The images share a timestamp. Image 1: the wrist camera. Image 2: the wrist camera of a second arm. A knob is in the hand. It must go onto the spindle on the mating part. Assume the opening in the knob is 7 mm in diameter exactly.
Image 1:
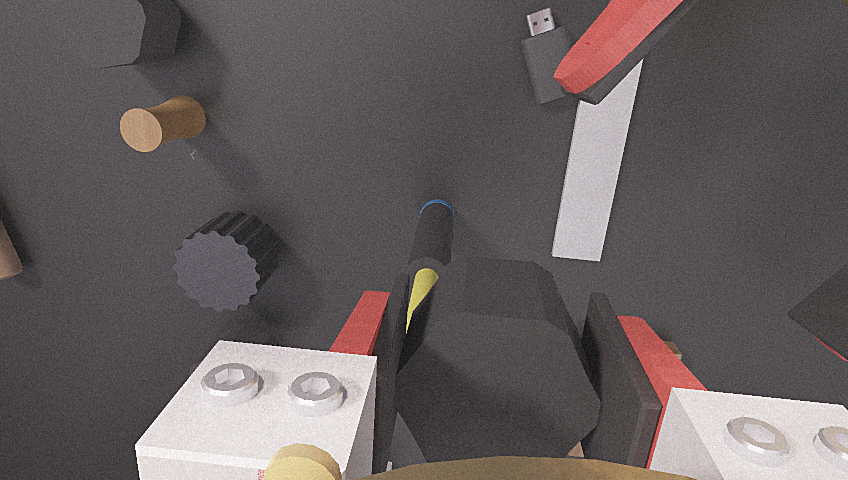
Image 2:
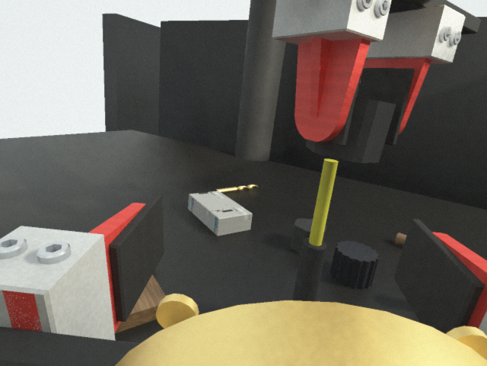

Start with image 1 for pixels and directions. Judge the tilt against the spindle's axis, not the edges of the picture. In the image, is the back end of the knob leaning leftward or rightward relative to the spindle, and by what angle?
Leftward, 2°
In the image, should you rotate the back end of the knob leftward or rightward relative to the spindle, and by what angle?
Rightward, 2°
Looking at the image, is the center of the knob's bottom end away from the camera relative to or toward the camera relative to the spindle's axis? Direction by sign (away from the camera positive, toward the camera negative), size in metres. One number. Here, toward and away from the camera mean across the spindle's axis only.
-0.016
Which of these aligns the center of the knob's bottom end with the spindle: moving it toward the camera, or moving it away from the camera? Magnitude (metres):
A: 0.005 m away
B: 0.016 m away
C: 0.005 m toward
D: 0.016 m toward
B
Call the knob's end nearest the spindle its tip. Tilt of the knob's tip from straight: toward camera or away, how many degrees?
Away, 2°
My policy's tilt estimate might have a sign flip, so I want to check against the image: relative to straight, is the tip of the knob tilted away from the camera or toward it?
The tip is tilted away from the camera.
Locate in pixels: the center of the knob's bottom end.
[492, 328]
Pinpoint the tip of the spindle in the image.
[411, 371]
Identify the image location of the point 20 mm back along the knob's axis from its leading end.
[493, 391]
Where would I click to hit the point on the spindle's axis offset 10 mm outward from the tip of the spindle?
[406, 401]
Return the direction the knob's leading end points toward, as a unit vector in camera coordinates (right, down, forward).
[0.11, -0.32, 0.94]
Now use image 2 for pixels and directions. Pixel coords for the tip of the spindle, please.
[331, 160]
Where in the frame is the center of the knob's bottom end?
[340, 154]
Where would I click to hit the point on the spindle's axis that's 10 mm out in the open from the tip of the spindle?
[335, 140]
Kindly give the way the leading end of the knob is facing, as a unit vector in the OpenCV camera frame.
[-0.15, 0.94, 0.30]
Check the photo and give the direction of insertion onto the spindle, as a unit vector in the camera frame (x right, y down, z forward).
[-0.11, 0.95, 0.29]
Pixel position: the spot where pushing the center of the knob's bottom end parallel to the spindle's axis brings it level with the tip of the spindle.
[337, 170]
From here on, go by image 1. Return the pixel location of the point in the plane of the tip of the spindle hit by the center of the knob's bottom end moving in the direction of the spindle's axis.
[491, 309]
